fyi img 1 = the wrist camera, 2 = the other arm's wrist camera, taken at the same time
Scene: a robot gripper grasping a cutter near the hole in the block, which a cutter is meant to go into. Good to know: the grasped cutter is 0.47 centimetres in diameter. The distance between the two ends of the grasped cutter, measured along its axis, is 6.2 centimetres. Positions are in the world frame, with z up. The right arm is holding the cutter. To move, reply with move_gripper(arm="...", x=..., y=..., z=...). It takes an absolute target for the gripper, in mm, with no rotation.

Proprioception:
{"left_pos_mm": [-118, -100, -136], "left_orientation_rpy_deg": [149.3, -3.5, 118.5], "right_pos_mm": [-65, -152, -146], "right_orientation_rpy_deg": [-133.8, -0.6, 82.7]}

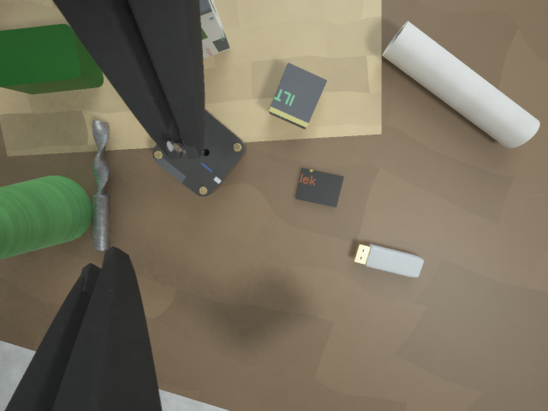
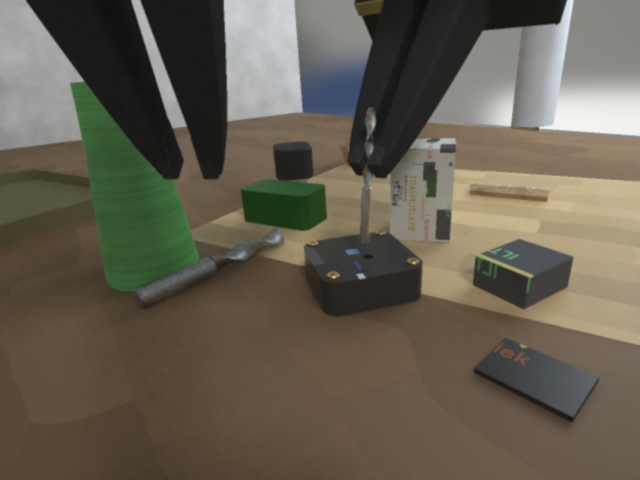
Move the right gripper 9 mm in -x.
move_gripper(arm="right", x=-74, y=-152, z=-146)
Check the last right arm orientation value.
[-133.8, -0.6, 82.7]
